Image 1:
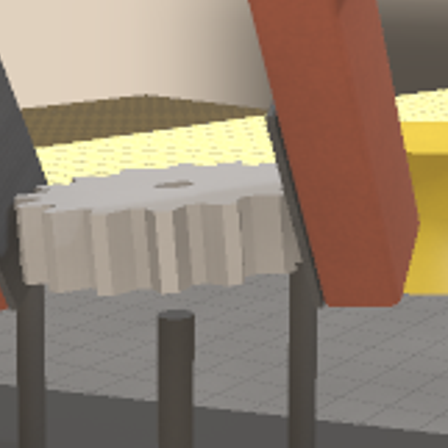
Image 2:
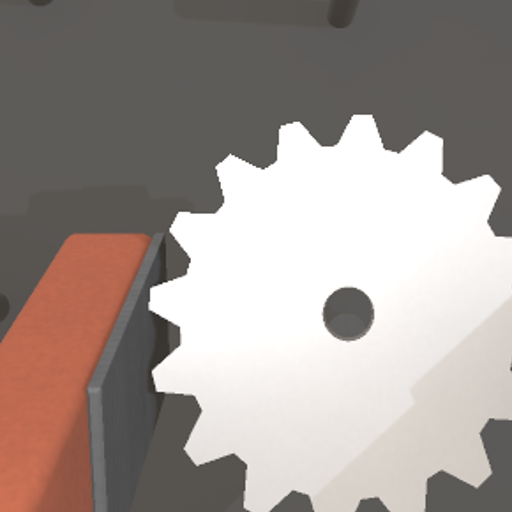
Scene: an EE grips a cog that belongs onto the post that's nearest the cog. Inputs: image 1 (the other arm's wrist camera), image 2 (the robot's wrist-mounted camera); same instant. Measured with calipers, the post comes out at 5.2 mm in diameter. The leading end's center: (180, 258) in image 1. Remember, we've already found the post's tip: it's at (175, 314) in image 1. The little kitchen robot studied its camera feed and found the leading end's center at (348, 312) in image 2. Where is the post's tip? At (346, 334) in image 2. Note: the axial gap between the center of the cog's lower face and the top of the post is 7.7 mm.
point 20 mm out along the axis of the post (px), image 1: (175, 179)
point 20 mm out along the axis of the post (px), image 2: (362, 341)
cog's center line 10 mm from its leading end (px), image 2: (348, 313)
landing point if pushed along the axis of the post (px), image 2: (343, 311)
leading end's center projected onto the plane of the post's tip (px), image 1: (180, 309)
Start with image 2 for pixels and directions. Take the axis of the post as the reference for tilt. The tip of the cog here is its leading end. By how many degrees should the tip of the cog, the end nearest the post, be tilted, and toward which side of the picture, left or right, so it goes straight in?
5.1° to the left
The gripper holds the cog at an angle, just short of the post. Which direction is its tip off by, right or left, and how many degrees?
Right, 5.1 degrees
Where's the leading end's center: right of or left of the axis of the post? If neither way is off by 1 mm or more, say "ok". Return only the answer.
ok
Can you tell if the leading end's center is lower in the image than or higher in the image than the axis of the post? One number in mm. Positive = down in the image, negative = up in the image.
-3
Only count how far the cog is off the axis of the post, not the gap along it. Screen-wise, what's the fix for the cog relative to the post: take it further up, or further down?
Take it further down on the screen.
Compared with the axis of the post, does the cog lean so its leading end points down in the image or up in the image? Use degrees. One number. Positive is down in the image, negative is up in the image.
0.0
